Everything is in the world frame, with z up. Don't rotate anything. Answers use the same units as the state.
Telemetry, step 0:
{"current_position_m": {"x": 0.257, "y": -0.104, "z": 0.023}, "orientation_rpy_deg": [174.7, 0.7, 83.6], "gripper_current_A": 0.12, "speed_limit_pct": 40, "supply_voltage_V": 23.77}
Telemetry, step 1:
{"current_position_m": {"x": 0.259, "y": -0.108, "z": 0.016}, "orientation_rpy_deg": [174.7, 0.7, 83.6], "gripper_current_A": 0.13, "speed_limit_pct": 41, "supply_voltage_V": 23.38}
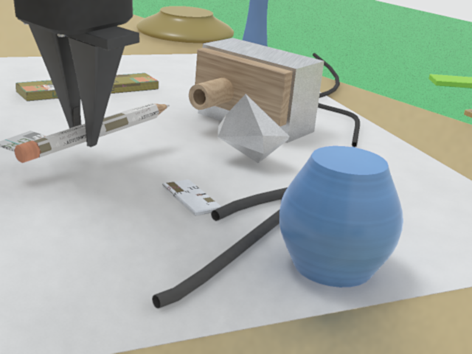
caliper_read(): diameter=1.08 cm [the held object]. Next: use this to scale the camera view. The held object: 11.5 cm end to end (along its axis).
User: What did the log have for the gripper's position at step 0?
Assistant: {"x": 0.257, "y": -0.104, "z": 0.023}
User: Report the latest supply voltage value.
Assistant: 23.38 V
